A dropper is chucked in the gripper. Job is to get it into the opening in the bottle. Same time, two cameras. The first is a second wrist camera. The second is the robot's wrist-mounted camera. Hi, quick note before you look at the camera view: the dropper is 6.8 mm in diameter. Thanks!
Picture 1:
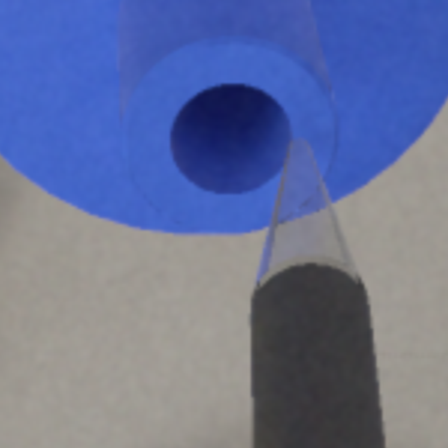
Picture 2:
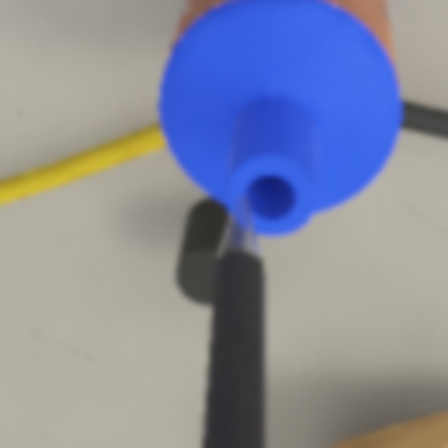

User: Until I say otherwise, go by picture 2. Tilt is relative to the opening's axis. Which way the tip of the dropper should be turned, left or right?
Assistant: It should be turned to the right.
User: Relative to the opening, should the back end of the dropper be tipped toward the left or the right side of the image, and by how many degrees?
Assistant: Toward the left side, 3 degrees
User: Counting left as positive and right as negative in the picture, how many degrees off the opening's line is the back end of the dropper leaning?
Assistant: -3°
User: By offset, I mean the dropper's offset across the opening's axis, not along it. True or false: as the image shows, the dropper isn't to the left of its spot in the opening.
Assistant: False
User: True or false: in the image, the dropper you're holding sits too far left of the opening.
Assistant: True
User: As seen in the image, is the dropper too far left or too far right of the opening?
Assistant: Too far left
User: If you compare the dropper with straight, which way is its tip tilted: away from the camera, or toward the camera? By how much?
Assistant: Away from the camera, 3 degrees
